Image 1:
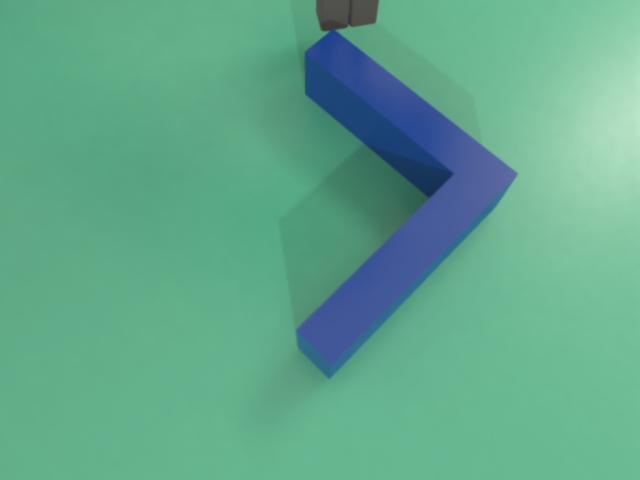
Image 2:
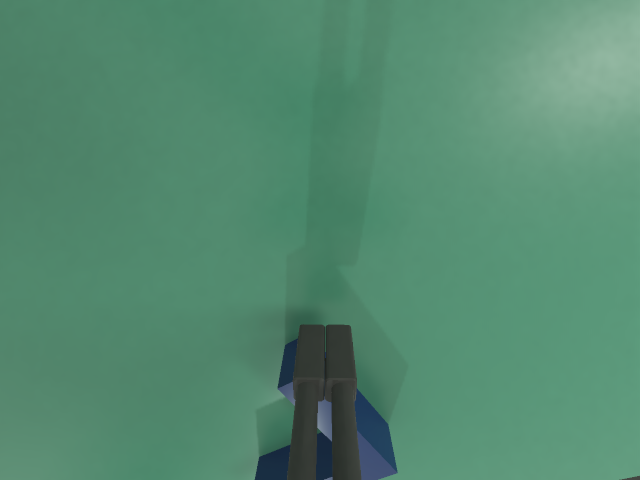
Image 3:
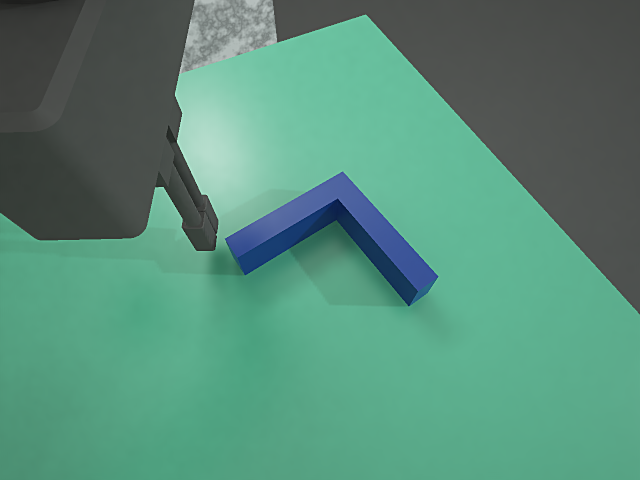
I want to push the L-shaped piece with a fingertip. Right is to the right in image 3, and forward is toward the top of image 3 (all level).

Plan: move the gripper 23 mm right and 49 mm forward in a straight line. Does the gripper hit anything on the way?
No.
